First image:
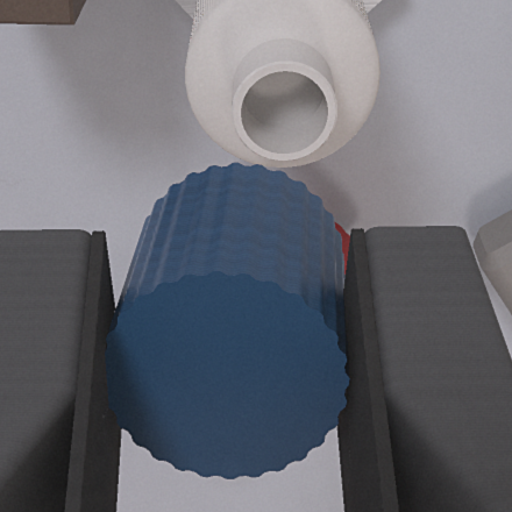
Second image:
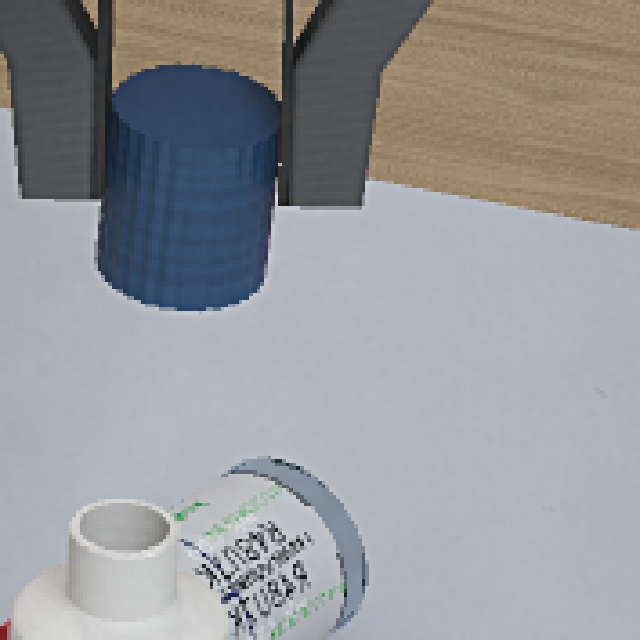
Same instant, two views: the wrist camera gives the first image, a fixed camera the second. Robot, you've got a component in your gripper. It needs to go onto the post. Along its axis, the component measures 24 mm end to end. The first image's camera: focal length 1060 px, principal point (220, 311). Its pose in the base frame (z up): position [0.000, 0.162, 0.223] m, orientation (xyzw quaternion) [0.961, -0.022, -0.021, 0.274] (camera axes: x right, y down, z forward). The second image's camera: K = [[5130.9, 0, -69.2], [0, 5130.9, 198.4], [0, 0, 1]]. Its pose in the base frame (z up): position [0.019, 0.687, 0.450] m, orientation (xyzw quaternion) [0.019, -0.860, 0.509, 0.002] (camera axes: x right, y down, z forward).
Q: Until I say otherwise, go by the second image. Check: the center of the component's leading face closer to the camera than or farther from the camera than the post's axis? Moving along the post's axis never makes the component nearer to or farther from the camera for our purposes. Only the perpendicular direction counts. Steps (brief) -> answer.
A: The second image: leading end at (180, 266), post at (124, 527)
The first image: leading end at (240, 258), post at (284, 113)
Let g be the gap along the axis, d the offset away from the second image's camera, and s the offset to the right in the second image
s ≈ 5.6 mm
In the second image it looks 34.1 mm out along the axis: 0.85 g + 0.53 d = 34.1
In the first image it looks 15.1 mm out along the axis: 0.36 g + 0.93 d - 0.07 s = 15.1
Solving: g = 39.2 mm, d = 1.5 mm
Answer: farther

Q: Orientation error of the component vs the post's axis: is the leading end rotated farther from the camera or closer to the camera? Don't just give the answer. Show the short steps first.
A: If it were straight, the component would be seen about 61° from end-on
It's seen about 59° from end-on
Its back end leans 61 - 59 = 2° closer to the camera, so its leading end points farther from the camera
Answer: farther

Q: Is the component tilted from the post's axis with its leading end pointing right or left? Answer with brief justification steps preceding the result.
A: Leading end at (180, 266)
20 mm back along its center line: (195, 133)
If it were straight, that would be at (187, 130)
The difference has a component of 7.9 px right
At about 7.83 px/mm, that's 7.9 / 7.83 = 1.0 mm
Its back end leans asin(1.0 / 20) = 3° that way, so its leading end points left
Answer: left
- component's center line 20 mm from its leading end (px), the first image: (226, 357)
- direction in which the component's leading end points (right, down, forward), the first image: [0.08, -0.50, 0.86]
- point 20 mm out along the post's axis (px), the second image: (130, 398)
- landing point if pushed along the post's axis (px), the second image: (166, 524)
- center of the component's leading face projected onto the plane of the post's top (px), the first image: (244, 121)

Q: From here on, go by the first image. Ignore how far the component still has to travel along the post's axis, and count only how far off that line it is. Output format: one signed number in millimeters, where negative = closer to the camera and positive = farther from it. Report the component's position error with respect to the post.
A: 1.0

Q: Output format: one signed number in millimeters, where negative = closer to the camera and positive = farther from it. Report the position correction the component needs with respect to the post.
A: -1.0
